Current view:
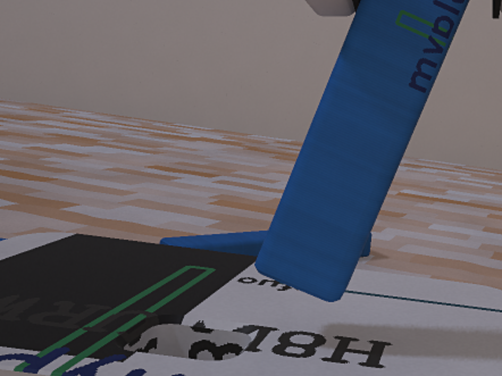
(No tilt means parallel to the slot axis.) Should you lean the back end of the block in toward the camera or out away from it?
away
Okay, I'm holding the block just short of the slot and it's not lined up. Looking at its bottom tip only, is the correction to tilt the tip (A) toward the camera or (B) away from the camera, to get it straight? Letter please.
A
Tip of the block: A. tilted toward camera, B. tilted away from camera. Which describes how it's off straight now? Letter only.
B
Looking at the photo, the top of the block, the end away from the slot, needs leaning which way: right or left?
left
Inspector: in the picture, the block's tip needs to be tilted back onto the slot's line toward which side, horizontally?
Right
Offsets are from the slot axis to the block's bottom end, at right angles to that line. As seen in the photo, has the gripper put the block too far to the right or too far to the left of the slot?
It has put it too far to the right.
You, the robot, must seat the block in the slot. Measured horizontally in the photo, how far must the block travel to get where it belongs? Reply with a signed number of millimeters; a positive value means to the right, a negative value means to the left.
-16.5 mm
